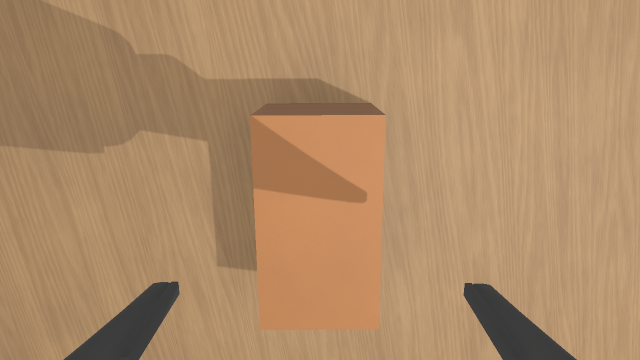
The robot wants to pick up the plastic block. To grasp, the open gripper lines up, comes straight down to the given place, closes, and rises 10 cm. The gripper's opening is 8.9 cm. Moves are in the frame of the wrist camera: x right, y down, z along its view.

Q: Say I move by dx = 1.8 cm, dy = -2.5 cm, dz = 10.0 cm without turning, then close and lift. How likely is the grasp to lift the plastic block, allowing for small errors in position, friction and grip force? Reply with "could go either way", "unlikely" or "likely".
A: unlikely

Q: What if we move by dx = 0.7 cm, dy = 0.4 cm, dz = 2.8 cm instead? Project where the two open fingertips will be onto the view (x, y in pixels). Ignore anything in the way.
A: [221, 279] and [457, 281]

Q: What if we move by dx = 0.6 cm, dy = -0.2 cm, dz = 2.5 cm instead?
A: [218, 265] and [457, 266]

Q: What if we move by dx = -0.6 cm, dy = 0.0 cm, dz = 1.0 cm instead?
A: [171, 279] and [435, 281]

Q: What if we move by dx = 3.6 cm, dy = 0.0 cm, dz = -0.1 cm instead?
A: [294, 288] and [581, 289]
